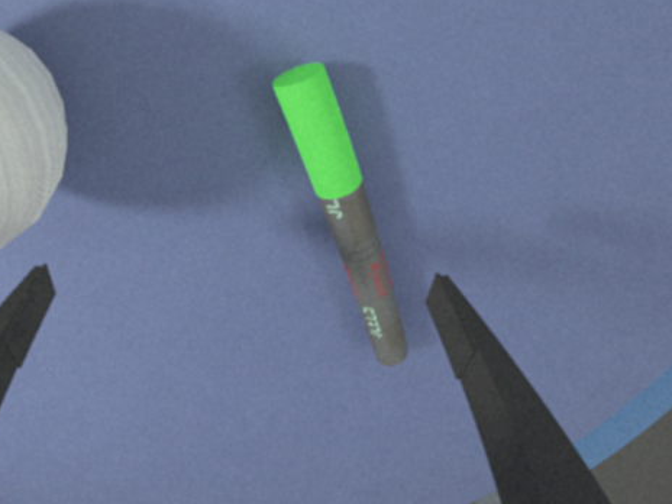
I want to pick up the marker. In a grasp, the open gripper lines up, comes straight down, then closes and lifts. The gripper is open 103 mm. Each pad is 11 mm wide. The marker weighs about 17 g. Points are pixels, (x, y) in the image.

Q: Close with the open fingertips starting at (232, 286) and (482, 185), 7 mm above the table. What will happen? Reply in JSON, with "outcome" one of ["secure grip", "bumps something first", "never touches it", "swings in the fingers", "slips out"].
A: {"outcome": "secure grip"}
